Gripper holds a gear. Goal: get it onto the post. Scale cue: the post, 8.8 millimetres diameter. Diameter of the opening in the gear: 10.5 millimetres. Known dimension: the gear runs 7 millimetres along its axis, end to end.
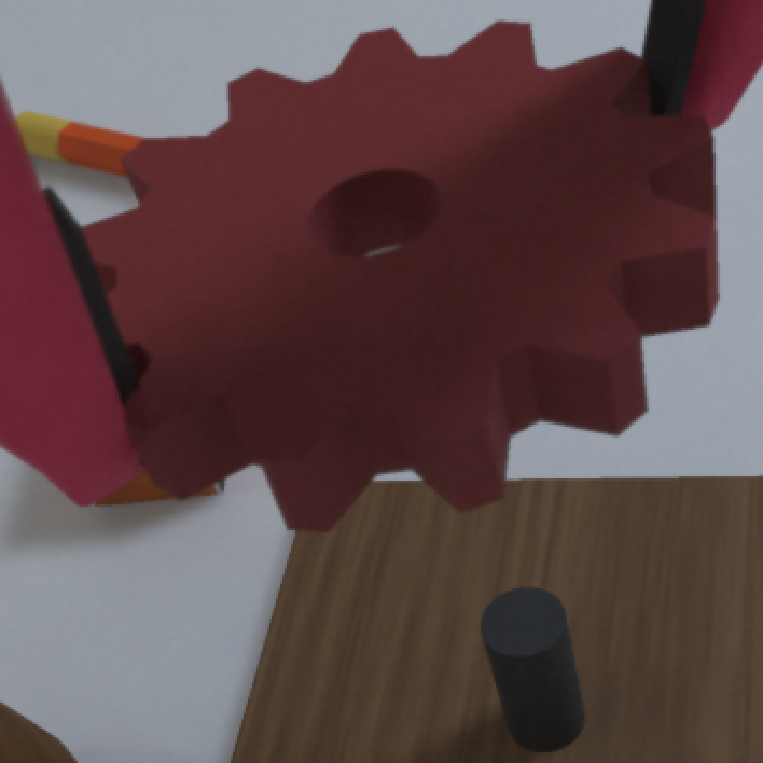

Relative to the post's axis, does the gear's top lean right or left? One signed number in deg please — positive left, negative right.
-0.2
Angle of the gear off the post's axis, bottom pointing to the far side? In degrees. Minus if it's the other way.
+0.3
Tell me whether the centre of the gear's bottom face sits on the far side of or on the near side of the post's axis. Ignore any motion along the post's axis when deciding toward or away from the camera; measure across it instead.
far side
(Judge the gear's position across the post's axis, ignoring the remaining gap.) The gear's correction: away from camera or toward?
Toward the camera.
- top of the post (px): (523, 621)
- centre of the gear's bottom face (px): (393, 286)
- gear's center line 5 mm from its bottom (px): (380, 235)
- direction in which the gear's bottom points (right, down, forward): [0.20, 0.59, 0.78]
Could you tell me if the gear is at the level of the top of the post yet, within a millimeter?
no
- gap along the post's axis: 41.3 mm
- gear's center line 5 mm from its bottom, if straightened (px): (380, 235)
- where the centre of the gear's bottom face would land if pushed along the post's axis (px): (478, 600)
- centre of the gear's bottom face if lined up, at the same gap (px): (448, 305)
